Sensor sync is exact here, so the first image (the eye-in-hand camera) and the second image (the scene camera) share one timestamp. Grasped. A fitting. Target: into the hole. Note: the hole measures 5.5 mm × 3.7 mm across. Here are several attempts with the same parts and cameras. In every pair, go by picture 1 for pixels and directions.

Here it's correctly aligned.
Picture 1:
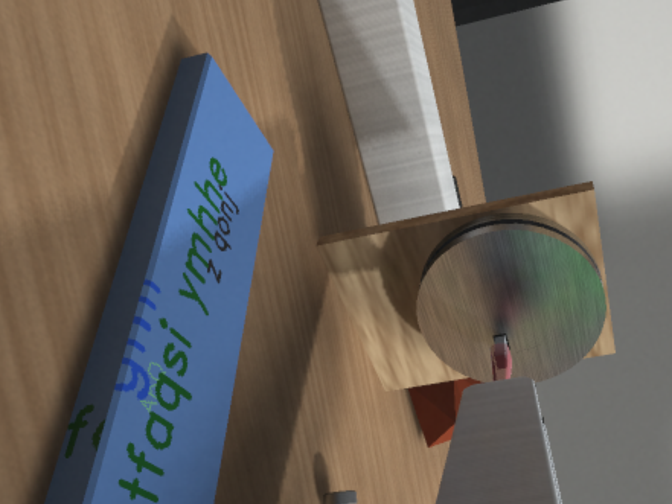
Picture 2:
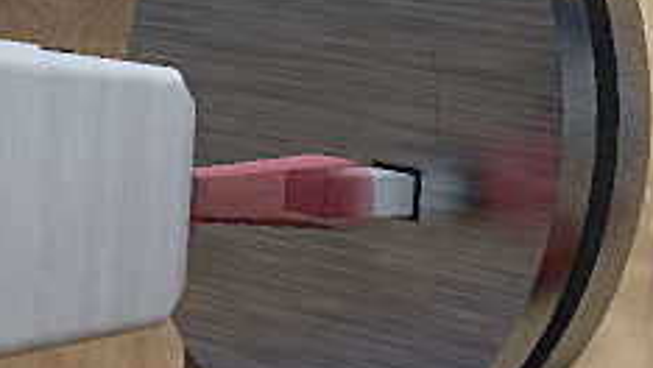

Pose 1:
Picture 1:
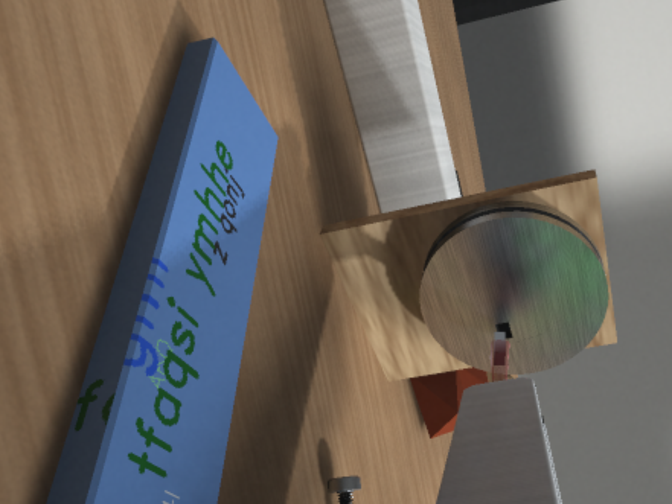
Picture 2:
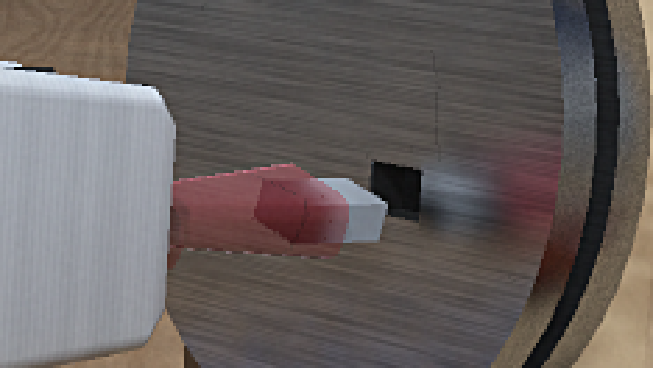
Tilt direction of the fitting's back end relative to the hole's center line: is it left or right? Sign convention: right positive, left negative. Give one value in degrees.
1
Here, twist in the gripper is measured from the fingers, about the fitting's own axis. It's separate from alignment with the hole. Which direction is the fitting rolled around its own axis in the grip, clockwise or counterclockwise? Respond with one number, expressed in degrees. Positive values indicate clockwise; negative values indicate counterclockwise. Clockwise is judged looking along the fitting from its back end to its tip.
16
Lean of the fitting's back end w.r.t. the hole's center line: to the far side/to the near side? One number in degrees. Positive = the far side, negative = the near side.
3
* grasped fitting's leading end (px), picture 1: (499, 338)
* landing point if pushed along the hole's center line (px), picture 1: (499, 331)

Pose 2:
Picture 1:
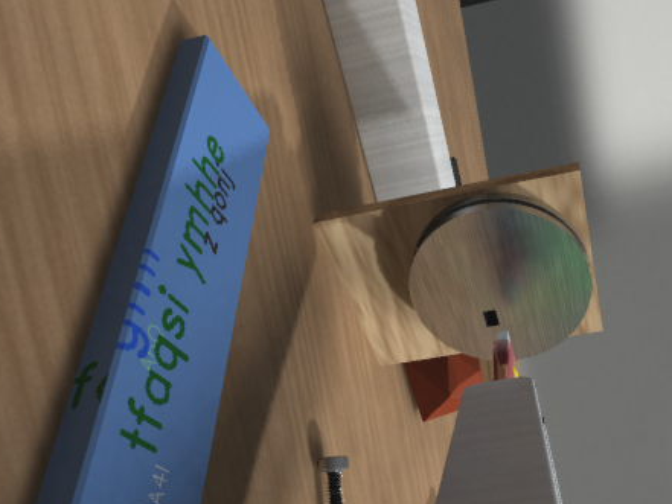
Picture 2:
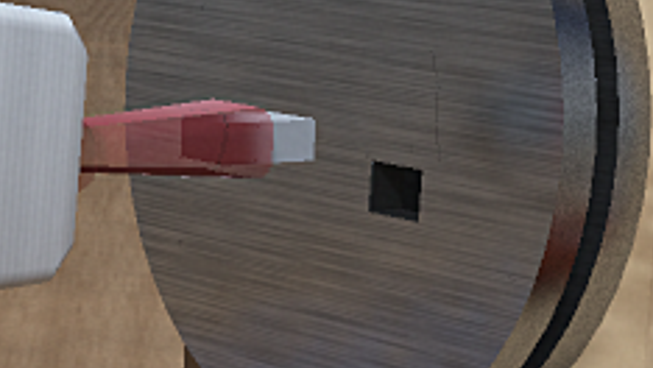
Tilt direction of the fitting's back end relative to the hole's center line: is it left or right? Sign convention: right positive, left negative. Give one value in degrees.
-1
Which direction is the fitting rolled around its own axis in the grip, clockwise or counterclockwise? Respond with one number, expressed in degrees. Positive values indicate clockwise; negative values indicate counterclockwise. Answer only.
0
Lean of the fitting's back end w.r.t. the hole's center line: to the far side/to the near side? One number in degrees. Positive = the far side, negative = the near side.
2
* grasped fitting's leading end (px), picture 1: (504, 337)
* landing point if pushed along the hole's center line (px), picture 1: (505, 315)
